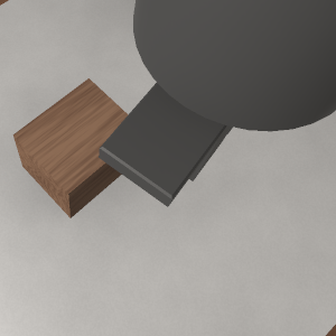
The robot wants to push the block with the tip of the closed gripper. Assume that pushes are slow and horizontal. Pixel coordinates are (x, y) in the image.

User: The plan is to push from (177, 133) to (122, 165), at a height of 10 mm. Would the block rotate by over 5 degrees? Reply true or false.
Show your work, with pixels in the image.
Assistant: In the image, it goes mostly left.
The center of mass is at (79, 149). Projected to the push's height, it's at (79, 155).
The push's line passes below the center of mass.
Pushing left, below the center of mass, turns it clockwise.
Answer: true
